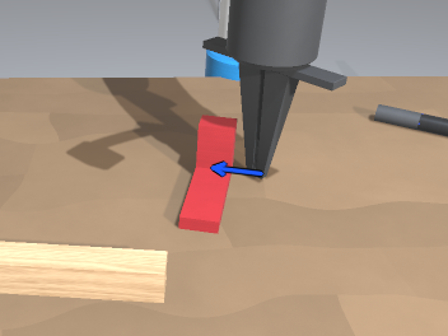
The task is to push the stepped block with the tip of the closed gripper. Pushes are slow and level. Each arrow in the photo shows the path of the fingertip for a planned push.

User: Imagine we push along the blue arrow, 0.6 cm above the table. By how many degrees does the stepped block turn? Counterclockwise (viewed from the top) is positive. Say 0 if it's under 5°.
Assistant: 33
